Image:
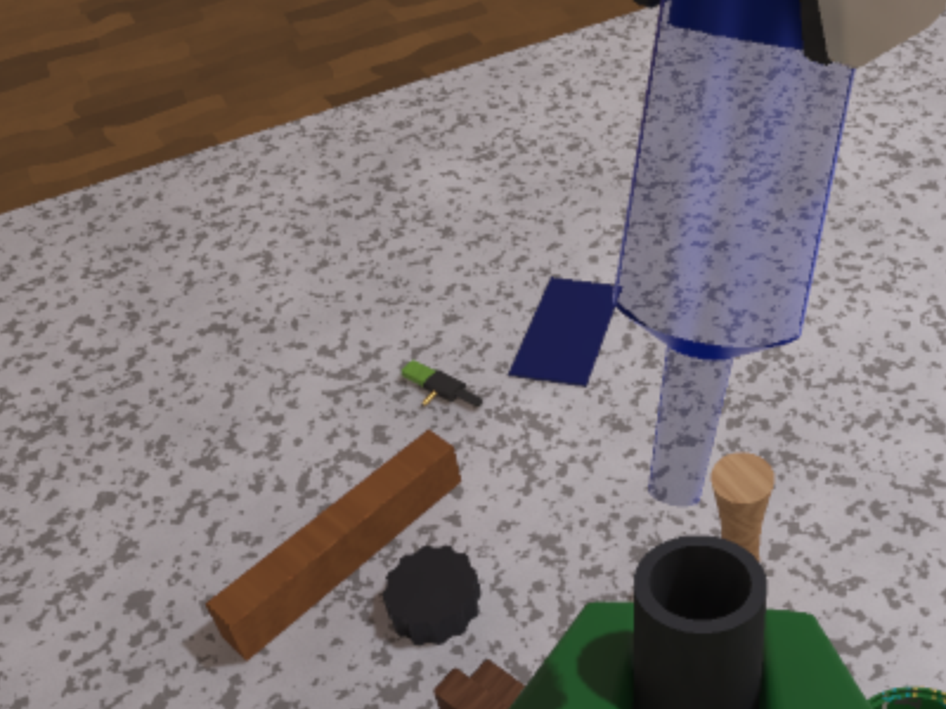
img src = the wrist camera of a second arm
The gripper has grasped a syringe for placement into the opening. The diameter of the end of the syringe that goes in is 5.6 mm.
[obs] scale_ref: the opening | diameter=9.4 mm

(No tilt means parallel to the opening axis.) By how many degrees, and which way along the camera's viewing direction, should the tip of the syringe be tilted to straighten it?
14.4° away from the camera
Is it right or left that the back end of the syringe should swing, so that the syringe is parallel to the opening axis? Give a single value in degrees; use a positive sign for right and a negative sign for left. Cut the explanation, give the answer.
-8.4
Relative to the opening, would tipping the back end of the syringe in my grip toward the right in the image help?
No
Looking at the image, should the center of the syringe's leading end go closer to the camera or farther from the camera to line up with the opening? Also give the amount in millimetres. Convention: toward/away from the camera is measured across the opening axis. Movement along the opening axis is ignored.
farther, 2.7 mm
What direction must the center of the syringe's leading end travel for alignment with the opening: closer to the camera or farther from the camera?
farther
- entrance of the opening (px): [700, 581]
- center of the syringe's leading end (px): [674, 493]
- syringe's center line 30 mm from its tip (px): [737, 146]
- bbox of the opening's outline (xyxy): [649, 545, 751, 620]
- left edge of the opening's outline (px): [649, 579]
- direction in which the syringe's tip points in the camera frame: [-0.16, 0.96, 0.23]
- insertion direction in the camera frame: [-0.01, 0.88, 0.47]
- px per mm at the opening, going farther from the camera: 8.0
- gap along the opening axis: 12.5 mm
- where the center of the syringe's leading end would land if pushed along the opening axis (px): [672, 602]
